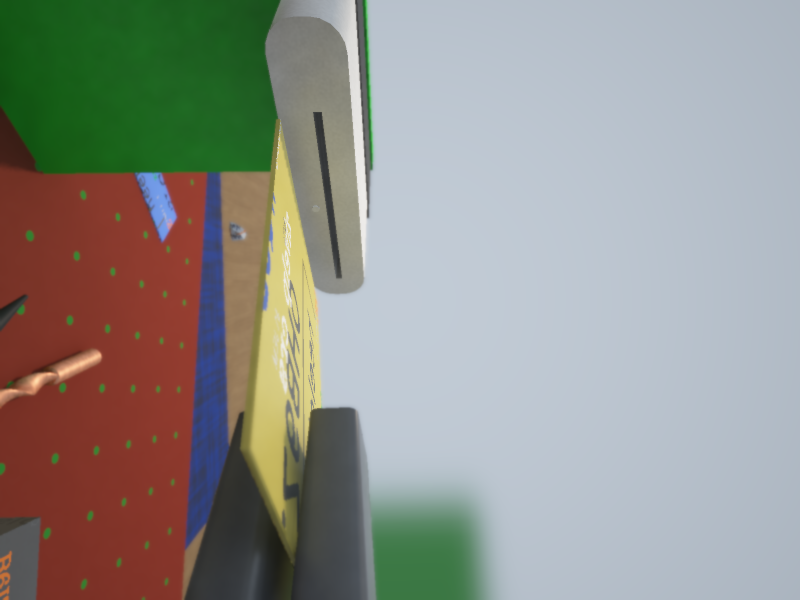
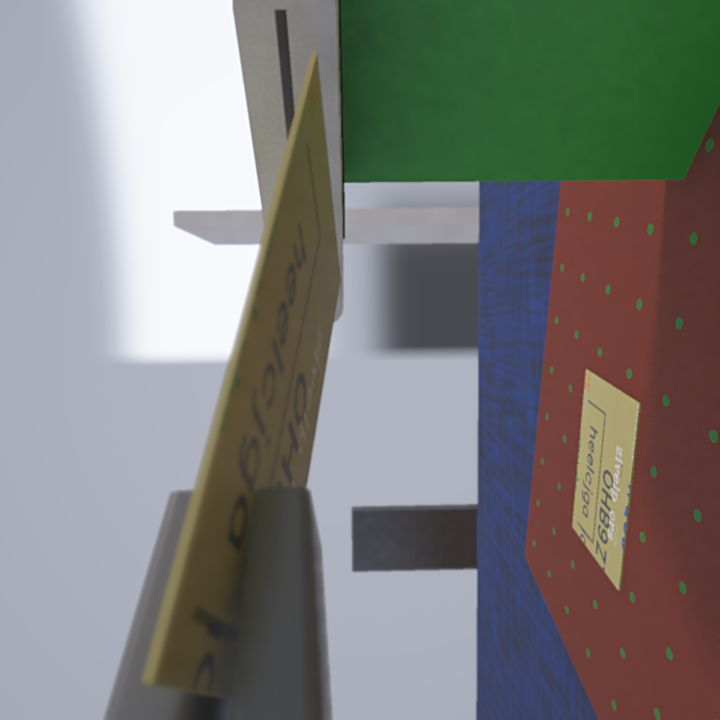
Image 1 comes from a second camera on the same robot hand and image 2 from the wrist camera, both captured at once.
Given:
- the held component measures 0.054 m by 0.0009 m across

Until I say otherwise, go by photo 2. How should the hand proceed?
Swing the held component's rear end 6° right and 10° toward the camera, pivoting on its tip. Twist it 2° clockwise, as seen from its rear end. Move the held component 7.2 mm left. Then slide it straight in.
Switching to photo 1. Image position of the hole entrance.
[329, 208]
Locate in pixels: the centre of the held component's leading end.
[299, 223]
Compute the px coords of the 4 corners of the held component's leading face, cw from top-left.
[277, 125], [281, 124], [316, 299], [313, 299]
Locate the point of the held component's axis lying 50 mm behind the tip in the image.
[299, 364]
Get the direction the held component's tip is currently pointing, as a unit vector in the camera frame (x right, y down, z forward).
[-0.15, -0.63, 0.76]
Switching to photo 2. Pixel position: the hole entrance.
[294, 162]
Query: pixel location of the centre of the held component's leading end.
[329, 187]
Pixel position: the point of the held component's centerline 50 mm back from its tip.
[283, 420]
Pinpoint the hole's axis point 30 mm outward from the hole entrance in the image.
[284, 257]
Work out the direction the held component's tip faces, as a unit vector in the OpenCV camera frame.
[0.11, -0.85, 0.52]
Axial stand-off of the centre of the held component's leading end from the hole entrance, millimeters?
7.5 mm
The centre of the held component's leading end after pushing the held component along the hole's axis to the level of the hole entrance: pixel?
[329, 166]
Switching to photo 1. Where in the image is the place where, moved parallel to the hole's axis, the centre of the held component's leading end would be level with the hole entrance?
[302, 205]
